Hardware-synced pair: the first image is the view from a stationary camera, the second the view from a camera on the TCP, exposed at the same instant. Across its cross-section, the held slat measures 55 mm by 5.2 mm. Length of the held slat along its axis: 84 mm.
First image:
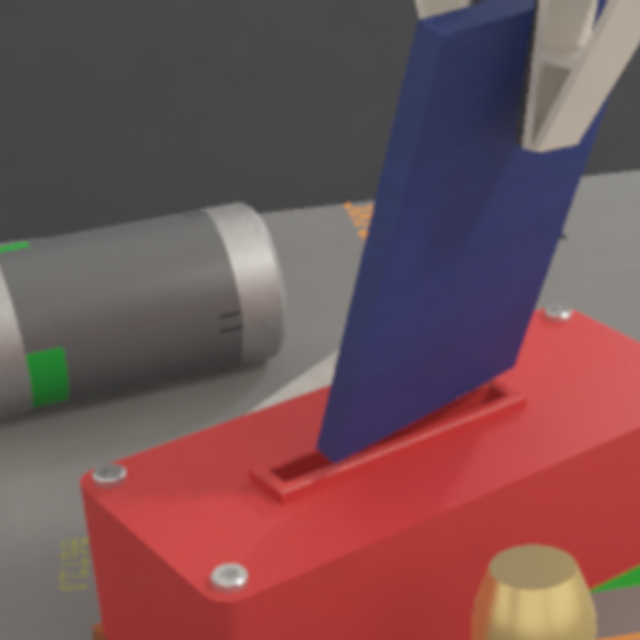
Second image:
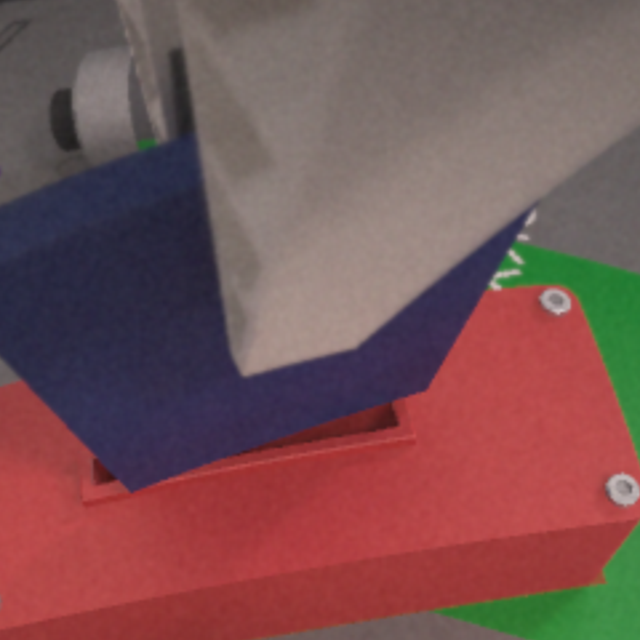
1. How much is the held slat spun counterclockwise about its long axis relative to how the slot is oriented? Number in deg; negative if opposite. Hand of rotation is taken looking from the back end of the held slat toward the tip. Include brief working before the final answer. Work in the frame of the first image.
Across its tip, its midline runs from x=411, y=399 to x=430, y=413
Matched to the slot, that would run from x=412, y=398 to x=428, y=414
So it's rolled about 11° counterclockwise
So: 11
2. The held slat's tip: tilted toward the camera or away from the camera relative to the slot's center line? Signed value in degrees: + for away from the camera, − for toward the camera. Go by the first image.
9
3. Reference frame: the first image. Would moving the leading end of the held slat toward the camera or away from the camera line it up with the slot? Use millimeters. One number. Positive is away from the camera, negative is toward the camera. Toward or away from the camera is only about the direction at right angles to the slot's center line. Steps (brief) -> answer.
The first image: tip at x=420, y=406, slot at x=393, y=430
The second image: tip at x=275, y=425, slot at x=241, y=439
Let g be the gap along the axis, d the offset away from the first image's camera, and s the offset to the right in the first image
s ≈ 5.4 mm
In the first image it looks 4.6 mm out along the axis: 0.87 g + 0.49 d - 0.01 s = 4.6
In the second image it looks 6.4 mm across the axis (right is positive): 0.72 d + 0.69 s = 6.4
Solving: g = 3.3 mm, d = 3.7 mm
So: -3.7
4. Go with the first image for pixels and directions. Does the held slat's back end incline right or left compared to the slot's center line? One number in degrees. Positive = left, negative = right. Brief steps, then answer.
Tip at x=420, y=406
50 mm back along its center line: x=487, y=184
If it were straight, that would be at x=423, y=157
The difference has a component of 63.2 px right
At about 5.69 px/mm, that's 63.2 / 5.69 = 11.1 mm
Its back end leans asin(11.1 / 50) = 13° that way, so its tip points left
So: -13
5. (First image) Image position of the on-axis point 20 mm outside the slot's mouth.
x=393, y=337
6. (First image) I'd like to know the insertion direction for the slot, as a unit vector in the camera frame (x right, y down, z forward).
[0.00, 0.80, 0.60]
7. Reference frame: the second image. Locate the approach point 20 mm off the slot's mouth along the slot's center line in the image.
x=220, y=378
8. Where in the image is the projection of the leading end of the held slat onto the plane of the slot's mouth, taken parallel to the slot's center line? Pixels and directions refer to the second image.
x=277, y=434
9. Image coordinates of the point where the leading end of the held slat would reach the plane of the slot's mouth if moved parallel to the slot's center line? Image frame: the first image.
x=420, y=420
